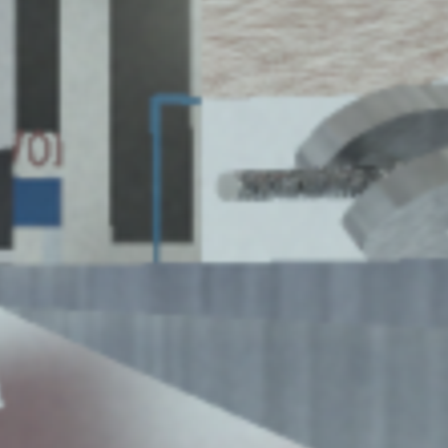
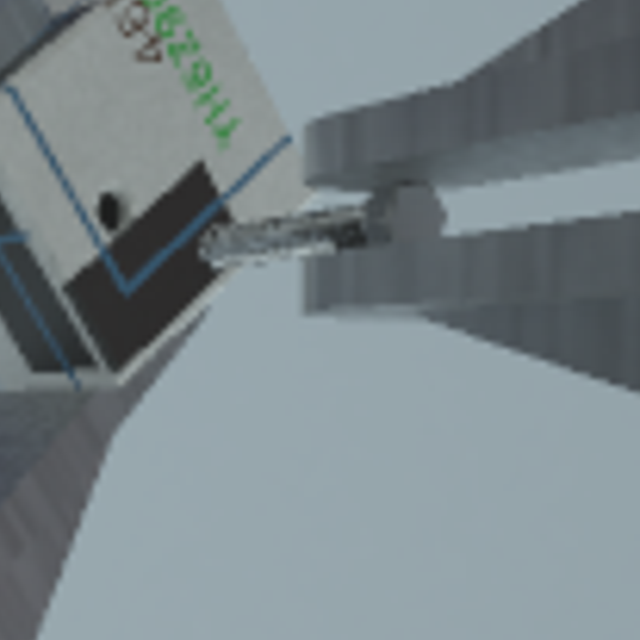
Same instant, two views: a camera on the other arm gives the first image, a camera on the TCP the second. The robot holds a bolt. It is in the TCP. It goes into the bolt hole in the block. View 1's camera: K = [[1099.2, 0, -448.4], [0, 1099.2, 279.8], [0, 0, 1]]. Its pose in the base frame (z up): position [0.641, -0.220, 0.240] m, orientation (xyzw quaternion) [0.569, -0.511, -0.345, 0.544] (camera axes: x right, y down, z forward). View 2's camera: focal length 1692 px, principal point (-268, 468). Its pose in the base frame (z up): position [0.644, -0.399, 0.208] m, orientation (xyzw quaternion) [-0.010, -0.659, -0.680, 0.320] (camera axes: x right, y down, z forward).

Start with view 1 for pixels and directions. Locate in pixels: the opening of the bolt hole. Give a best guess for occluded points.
(140, 146)

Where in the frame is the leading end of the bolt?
(227, 186)

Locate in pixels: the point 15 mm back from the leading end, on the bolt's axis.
(362, 181)

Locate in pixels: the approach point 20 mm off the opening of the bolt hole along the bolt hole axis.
(316, 152)

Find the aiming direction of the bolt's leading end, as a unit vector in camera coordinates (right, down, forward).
[-0.98, 0.05, -0.20]

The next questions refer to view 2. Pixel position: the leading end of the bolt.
(216, 248)

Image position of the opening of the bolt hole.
(117, 211)

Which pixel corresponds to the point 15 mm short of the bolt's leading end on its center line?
(378, 224)

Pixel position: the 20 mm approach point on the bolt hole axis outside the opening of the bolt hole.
(328, 178)

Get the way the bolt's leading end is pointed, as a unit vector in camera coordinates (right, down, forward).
[-0.41, -0.02, 0.91]

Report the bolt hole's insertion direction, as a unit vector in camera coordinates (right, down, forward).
[-0.47, -0.03, 0.88]

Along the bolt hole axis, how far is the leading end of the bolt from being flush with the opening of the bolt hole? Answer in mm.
9 mm

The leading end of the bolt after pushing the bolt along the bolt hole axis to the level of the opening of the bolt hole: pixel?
(132, 258)

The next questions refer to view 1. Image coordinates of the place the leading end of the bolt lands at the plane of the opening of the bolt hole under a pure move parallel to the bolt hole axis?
(148, 184)

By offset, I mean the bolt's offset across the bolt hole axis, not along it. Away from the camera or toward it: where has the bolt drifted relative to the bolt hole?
Toward it

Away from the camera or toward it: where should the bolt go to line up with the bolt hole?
Away from it

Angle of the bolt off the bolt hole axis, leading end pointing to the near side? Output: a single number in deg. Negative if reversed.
-2.2
